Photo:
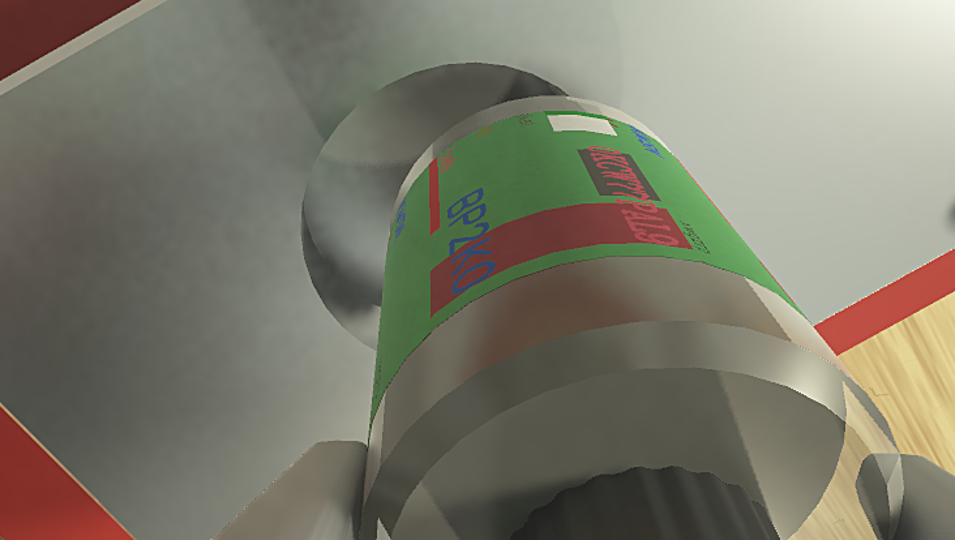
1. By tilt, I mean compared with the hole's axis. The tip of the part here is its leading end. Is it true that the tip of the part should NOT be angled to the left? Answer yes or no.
no
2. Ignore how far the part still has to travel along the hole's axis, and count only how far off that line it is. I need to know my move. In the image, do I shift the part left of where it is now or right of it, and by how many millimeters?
Left of it, 8.4 mm
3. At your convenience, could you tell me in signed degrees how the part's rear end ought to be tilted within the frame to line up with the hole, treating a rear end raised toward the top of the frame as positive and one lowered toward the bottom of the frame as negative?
+5°
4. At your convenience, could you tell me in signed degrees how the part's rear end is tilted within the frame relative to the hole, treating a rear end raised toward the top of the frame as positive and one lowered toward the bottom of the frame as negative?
-5°
